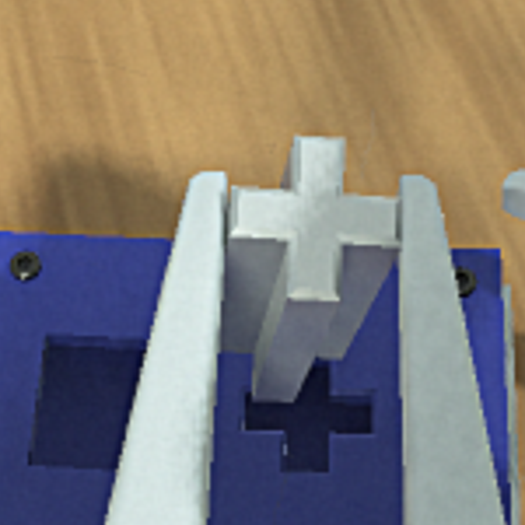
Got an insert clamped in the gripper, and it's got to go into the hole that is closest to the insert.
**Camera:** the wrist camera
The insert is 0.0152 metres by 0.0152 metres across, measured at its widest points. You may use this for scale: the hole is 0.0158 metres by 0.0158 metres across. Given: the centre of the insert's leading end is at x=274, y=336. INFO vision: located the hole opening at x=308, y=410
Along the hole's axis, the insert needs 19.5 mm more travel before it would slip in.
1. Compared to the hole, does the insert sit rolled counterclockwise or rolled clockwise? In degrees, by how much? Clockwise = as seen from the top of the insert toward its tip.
counterclockwise, 0.9 degrees

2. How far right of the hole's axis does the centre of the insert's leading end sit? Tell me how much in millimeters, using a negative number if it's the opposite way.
-4.0

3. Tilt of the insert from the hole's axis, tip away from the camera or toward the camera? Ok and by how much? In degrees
away, 13.2 degrees

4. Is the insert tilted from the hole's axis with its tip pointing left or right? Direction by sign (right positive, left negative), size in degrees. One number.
-6.0

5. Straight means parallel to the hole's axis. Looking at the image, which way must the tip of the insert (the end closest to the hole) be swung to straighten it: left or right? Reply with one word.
right
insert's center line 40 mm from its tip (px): x=316, y=215
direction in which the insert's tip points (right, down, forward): [-0.12, 0.44, 0.89]
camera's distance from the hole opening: 18.7 cm
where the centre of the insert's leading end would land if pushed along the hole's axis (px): x=276, y=412
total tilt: 14.5 degrees
